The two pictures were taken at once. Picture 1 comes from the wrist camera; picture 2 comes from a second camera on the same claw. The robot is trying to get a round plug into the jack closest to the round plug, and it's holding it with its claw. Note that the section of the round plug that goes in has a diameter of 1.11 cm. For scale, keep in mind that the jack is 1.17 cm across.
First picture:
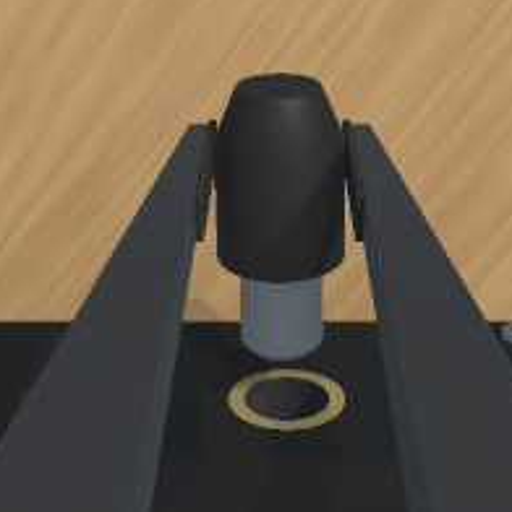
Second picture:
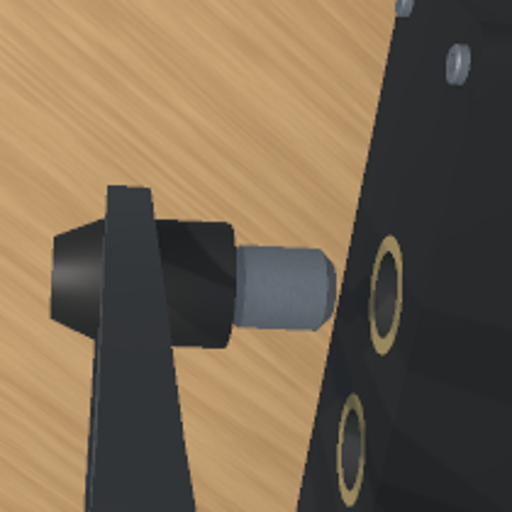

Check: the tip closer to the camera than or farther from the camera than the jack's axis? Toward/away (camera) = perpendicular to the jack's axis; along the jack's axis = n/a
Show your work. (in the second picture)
The second picture: tip at (329, 290), jack at (385, 295)
The first picture: tip at (282, 346), jack at (286, 398)
Let g be the gap along the axis, d the offset away from the second picture's camera, and s the offset downward in the second picture
s ≈ 0.0 mm
In the second picture it looks 7.4 mm out along the axis: 0.97 g + 0.26 d = 7.4
In the first picture it looks -0.6 mm across the axis (right is positive): -0.49 d - 0.87 s = -0.6
Solving: g = 7.3 mm, d = 1.2 mm
Answer: farther
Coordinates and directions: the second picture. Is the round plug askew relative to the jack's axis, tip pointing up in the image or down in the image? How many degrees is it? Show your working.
Tip at (329, 290)
30 mm back along its center line: (106, 279)
If it were straight, that would be at (107, 270)
The difference has a component of 9.0 px down in the image
At about 7.49 px/mm, that's 9.0 / 7.49 = 1.2 mm
Its rear end leans asin(1.2 / 30) = 2° that way, so its tip points up in the image
Answer: up, 2 deg
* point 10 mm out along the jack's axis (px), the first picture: (286, 331)
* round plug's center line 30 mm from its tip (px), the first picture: (279, 140)
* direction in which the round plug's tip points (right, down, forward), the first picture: [0.01, 0.95, 0.30]
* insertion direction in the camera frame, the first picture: [0.00, 0.97, 0.25]
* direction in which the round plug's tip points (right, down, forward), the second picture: [1.00, 0.05, 0.05]
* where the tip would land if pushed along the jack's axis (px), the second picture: (383, 294)
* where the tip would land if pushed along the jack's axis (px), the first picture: (282, 394)
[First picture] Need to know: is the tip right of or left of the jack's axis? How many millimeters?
left, 0.6 mm
